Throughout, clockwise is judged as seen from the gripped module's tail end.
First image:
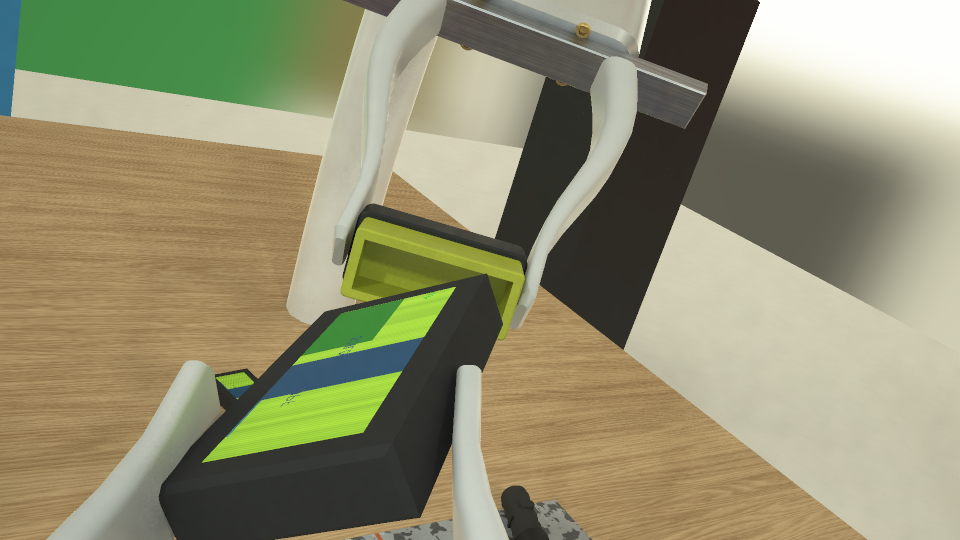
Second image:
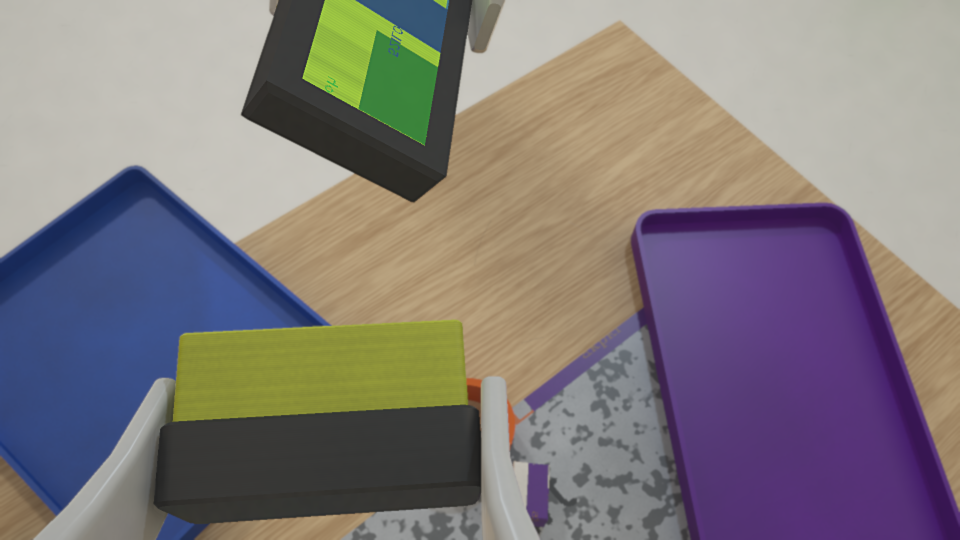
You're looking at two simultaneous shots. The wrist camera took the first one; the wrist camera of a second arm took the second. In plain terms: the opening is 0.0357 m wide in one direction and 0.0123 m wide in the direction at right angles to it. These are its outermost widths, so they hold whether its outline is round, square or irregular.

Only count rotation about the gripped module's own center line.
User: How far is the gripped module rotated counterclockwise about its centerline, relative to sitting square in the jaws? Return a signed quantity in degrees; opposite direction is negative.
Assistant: +18.2

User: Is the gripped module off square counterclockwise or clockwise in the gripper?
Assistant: counterclockwise
